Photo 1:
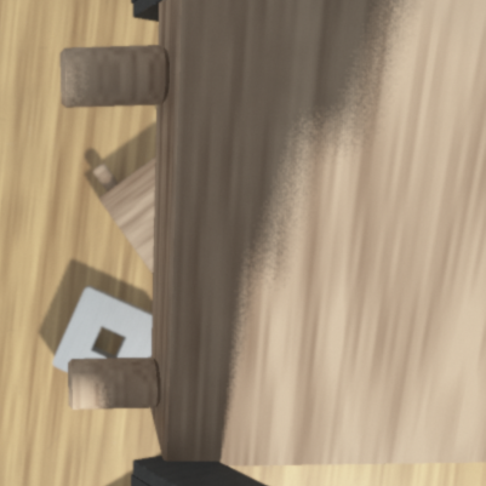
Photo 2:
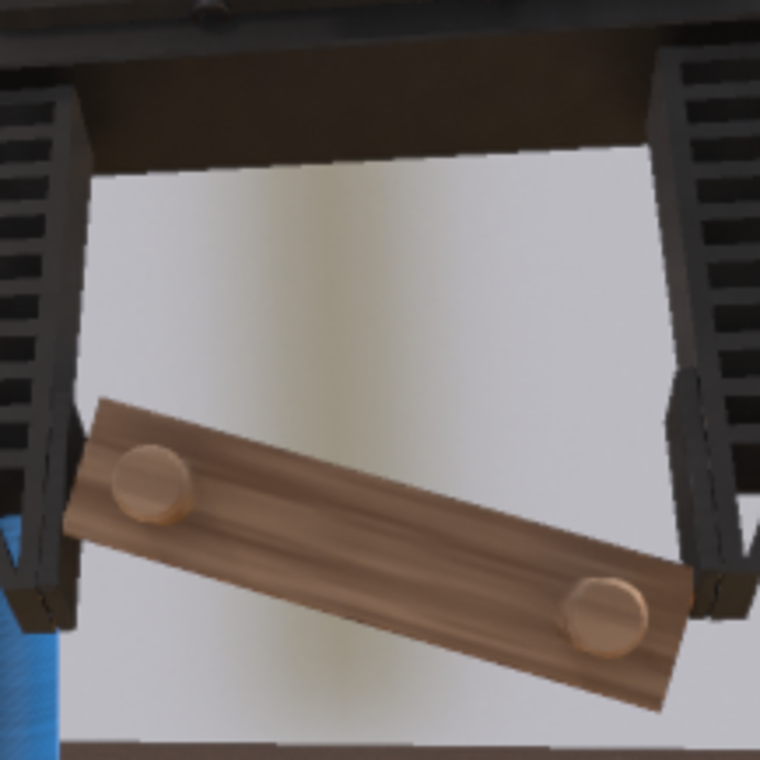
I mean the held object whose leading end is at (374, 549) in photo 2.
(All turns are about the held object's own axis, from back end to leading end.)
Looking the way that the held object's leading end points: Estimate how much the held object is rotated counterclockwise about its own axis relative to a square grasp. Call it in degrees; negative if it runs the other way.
18
